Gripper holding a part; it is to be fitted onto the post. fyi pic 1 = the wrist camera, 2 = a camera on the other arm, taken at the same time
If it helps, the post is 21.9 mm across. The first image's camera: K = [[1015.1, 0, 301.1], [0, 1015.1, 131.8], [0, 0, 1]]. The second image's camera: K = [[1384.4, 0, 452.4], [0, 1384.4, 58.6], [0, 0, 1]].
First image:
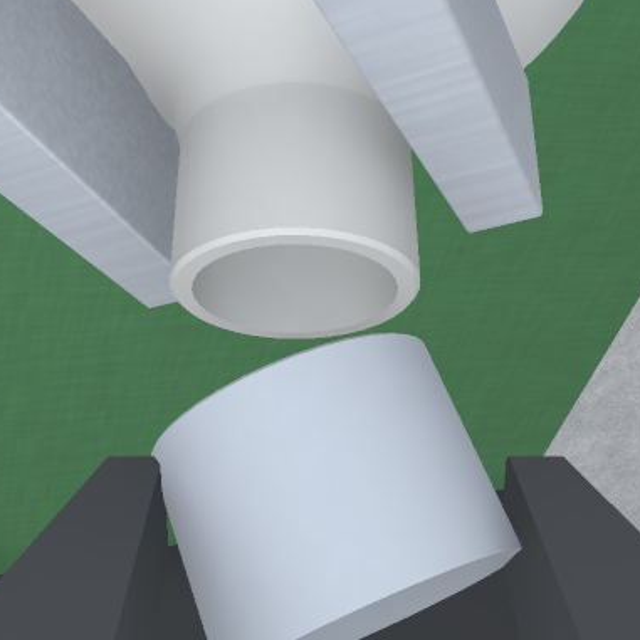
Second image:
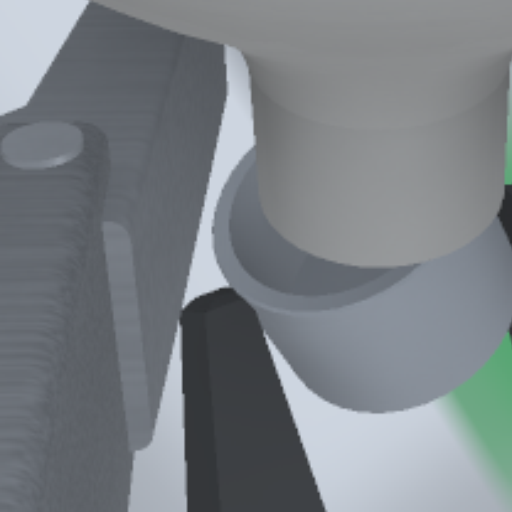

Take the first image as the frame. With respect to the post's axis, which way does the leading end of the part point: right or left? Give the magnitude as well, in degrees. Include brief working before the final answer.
Leading end at (291, 404)
10 mm back along its center line: (333, 511)
If it were straight, that would be at (290, 519)
The difference has a component of 43.2 px right
At about 11.69 px/mm, that's 43.2 / 11.69 = 3.7 mm
Its rear end leans asin(3.7 / 10) = 22° that way, so its leading end points left
So: Left, 22°
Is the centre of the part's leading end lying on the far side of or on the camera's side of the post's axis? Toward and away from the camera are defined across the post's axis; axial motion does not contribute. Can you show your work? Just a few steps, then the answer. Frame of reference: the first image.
The first image: leading end at (291, 404), post at (294, 292)
The second image: leading end at (337, 195), post at (382, 187)
Let g be the gap along the axis, d the offset away from the first image's camera, and s the offset to the right in the first image
s ≈ -0.3 mm
In the first image it looks 10.0 mm out along the axis: 0.91 g + 0.42 d = 10.0
In the second image it looks 0.7 mm out along the axis: 0.77 g - 0.56 d - 0.3 s = 0.7
Solving: g = 7.0 mm, d = 8.6 mm
So: Far side
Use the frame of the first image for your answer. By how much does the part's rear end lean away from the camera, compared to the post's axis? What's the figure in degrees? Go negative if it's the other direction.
2
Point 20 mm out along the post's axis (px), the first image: (293, 532)
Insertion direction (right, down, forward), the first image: [0.00, -0.83, 0.56]
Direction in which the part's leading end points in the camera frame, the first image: [-0.37, -0.79, 0.49]
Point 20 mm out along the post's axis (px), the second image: (384, 346)
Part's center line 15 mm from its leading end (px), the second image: (387, 279)
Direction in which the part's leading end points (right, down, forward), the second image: [-0.29, -0.65, -0.70]
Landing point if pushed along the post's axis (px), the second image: (335, 137)
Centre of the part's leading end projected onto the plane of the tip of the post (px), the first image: (291, 331)
